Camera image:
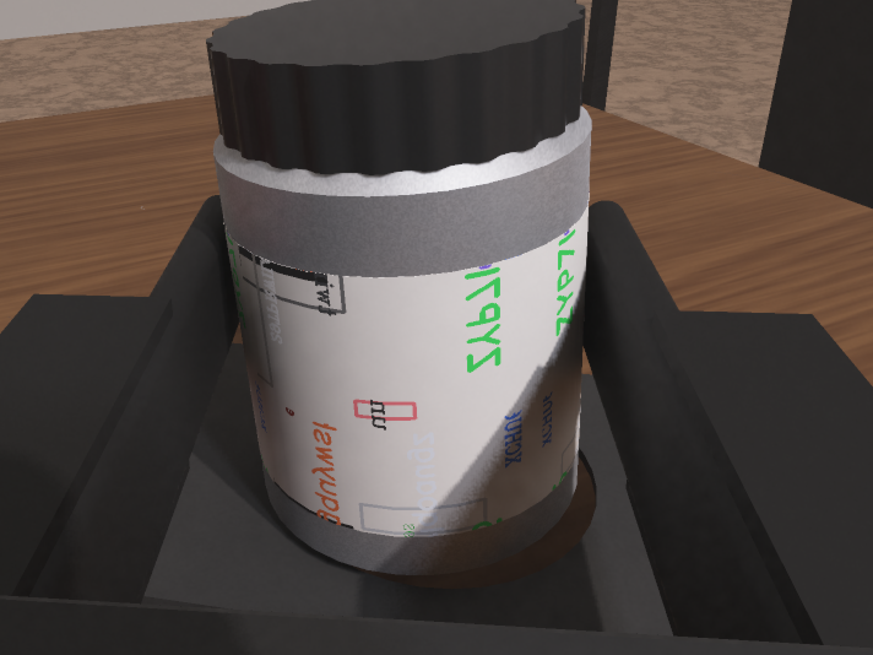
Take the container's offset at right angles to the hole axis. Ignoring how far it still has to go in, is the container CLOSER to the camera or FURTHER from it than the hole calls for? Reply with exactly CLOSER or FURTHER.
CLOSER

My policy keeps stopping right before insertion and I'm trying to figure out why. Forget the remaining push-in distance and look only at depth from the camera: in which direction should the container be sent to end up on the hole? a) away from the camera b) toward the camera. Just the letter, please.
a

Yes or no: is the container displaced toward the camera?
Yes

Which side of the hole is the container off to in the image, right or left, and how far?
Left, 2.8 mm

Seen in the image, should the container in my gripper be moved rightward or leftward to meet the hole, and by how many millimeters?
Rightward, 2.8 mm

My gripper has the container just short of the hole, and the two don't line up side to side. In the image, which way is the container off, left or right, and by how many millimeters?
Left, 2.8 mm

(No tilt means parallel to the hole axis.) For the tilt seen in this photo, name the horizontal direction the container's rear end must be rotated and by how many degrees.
Right, 4.1°

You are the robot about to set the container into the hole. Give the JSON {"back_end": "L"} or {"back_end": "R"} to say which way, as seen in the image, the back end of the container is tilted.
{"back_end": "L"}
